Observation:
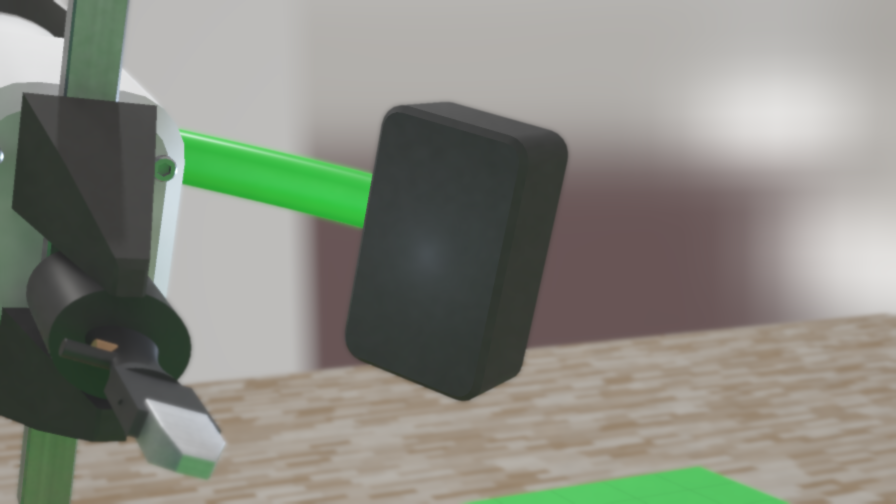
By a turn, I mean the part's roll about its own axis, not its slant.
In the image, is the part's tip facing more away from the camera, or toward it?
toward

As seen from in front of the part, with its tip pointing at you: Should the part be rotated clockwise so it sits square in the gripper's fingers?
no

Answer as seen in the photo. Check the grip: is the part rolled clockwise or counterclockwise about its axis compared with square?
clockwise

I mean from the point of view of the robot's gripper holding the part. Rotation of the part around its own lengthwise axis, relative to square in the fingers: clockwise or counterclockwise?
counterclockwise
